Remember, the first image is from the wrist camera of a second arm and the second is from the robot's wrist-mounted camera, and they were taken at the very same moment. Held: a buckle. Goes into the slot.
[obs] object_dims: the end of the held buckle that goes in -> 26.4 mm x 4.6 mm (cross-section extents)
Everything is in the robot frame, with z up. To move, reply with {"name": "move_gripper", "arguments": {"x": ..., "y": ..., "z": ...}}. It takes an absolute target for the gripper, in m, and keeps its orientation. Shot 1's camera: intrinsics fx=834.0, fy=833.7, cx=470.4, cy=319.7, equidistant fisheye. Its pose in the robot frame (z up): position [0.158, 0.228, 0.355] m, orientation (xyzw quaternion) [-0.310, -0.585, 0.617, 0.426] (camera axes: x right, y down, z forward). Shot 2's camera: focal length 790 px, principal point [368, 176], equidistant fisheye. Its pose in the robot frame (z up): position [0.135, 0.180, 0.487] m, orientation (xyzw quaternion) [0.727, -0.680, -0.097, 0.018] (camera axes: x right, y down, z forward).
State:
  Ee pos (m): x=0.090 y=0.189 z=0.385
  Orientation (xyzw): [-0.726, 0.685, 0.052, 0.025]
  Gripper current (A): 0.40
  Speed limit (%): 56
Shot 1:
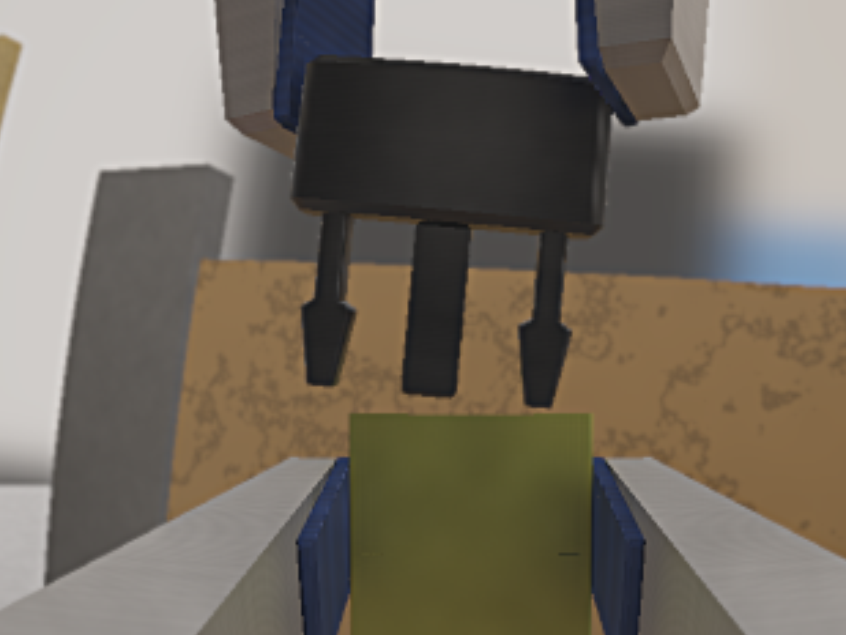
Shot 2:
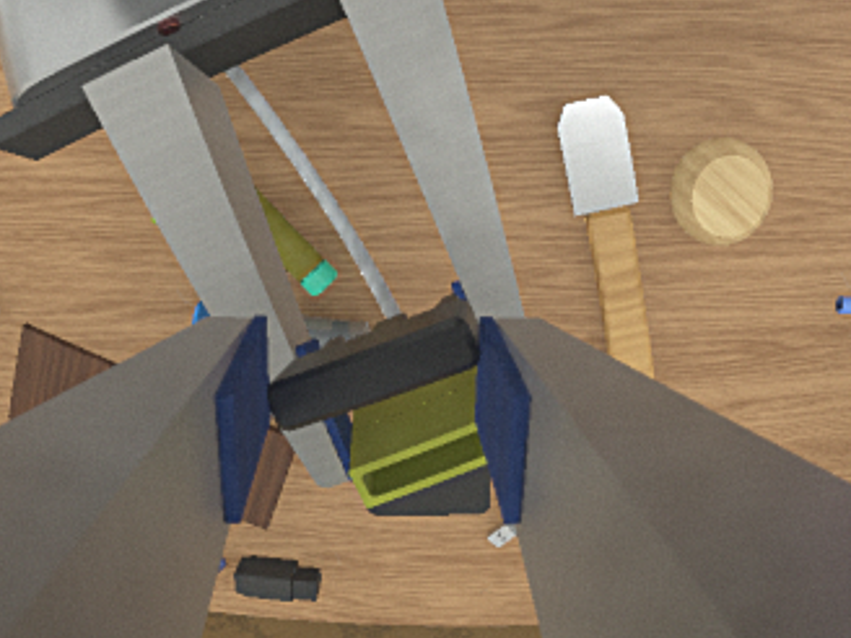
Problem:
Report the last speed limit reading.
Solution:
56%
